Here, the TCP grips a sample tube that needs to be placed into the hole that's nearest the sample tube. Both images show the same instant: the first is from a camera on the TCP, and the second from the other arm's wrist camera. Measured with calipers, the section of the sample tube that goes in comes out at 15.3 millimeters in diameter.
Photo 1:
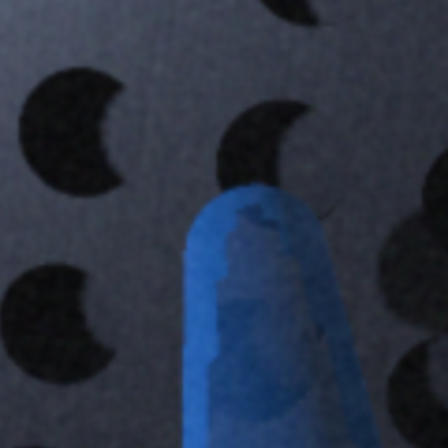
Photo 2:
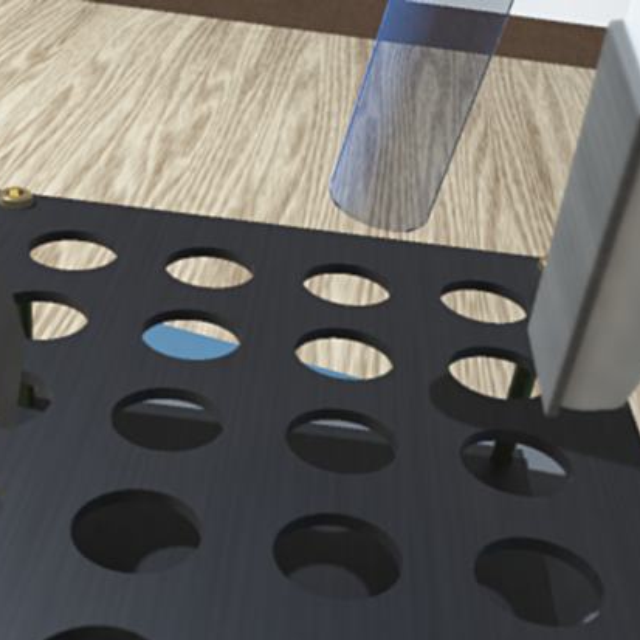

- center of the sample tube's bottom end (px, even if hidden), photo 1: (255, 251)
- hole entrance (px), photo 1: (282, 166)
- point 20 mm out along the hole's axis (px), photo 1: (261, 199)
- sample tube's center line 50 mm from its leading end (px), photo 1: (277, 421)
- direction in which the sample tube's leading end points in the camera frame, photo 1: [0.05, -0.30, 0.95]
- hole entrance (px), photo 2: (344, 352)
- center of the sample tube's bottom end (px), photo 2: (376, 209)
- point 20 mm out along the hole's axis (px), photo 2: (363, 239)
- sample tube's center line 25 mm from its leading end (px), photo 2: (437, 38)
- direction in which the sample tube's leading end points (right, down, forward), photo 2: [-0.26, 0.76, 0.59]
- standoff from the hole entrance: 27 mm
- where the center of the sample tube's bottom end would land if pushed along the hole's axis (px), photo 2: (350, 366)
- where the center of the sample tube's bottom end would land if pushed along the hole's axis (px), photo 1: (284, 200)
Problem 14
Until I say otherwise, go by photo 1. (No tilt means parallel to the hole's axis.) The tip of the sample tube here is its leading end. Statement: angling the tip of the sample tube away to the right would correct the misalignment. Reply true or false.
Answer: true
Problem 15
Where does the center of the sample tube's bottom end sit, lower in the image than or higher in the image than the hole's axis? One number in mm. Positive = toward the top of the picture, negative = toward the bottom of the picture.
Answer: -4
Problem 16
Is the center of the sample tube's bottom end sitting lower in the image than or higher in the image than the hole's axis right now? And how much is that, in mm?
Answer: lower, 4 mm
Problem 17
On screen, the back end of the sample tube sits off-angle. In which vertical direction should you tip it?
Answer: Up
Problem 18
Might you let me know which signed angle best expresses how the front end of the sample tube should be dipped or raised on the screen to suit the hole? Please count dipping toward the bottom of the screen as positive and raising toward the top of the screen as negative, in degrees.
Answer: +2°
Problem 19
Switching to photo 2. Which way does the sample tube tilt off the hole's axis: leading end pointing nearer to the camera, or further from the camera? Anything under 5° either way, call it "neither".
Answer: neither
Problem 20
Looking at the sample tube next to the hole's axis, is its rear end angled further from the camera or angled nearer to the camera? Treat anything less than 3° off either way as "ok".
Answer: ok
